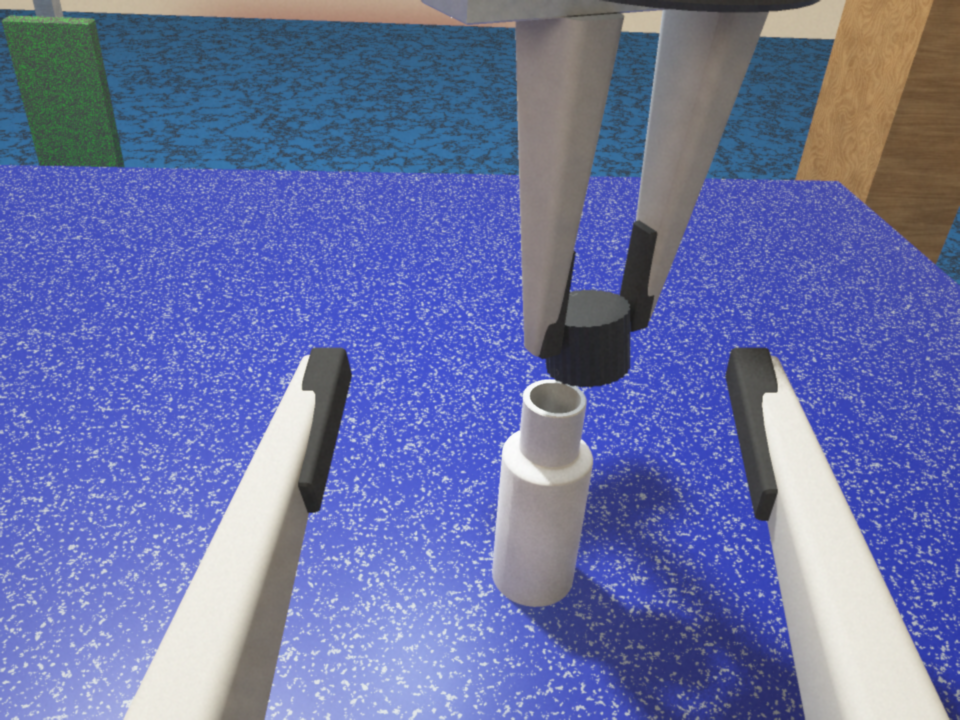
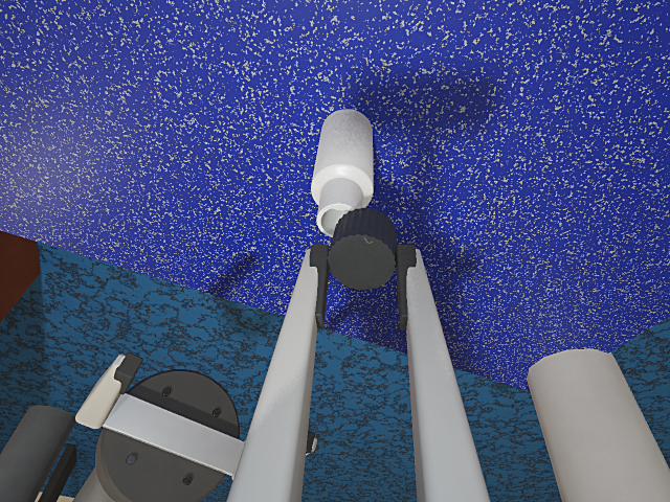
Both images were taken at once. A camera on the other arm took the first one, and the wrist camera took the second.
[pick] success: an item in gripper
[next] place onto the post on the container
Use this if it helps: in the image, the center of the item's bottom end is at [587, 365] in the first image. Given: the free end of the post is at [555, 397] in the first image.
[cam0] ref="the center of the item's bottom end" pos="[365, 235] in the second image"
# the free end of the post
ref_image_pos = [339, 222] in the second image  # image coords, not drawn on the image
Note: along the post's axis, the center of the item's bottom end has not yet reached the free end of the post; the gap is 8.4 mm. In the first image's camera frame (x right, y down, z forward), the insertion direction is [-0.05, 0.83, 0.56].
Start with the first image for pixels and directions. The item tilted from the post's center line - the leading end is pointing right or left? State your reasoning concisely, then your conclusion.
Leading end at [587, 365]
10 mm back along its center line: [587, 337]
If it were straight, that would be at [592, 338]
The difference has a component of 5.2 px left
At about 3.34 px/mm, that's 5.2 / 3.34 = 1.6 mm
Its back end leans asin(1.6 / 10) = 9° that way, so its leading end points right
Final answer: Right
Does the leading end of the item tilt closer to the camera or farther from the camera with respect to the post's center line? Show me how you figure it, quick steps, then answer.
If it were straight, the item would be seen about 56° from end-on
It's seen about 60° from end-on
Its back end leans 60 - 56 = 4° farther from the camera, so its leading end points closer to the camera
Final answer: Closer
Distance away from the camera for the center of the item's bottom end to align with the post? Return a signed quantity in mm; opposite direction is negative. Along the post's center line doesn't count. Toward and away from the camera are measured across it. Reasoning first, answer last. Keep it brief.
The first image: leading end at [587, 365], post at [555, 397]
The second image: leading end at [365, 235], post at [339, 222]
Let g be the gap along the axis, d the offset away from the first image's camera, and s the offset to the right in the first image
s ≈ 8.6 mm
In the first image it looks 11.0 mm out along the axis: 0.81 g + 0.59 d - 0.01 s = 11.0
In the second image it looks 4.3 mm out along the axis: 0.64 g - 0.64 d + 0.43 s = 4.3
Solving: g = 8.3 mm, d = 7.4 mm
Final answer: -7.4
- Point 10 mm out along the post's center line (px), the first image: [558, 370]
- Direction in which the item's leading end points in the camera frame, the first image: [0.09, 0.87, 0.48]
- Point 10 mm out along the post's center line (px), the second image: [337, 237]
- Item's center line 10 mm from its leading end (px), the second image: [363, 248]
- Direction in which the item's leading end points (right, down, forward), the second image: [0.14, -0.56, 0.81]
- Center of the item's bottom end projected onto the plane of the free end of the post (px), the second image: [365, 222]
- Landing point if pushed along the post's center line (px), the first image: [584, 387]
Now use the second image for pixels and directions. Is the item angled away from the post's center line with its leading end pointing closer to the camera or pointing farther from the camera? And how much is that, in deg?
8° farther
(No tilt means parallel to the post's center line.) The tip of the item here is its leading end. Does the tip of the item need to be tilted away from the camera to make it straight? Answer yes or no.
no
